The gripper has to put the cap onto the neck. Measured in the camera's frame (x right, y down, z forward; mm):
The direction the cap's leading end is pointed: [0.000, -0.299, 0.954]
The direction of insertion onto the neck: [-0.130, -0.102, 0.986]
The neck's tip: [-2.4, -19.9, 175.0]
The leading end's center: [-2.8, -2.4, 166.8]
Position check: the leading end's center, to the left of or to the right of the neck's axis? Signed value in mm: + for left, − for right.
+1.8
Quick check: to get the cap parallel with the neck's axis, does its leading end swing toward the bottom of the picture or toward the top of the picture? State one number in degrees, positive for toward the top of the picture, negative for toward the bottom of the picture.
-11
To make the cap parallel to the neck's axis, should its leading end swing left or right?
Left
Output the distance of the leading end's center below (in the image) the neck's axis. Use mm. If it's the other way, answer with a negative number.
+16.5
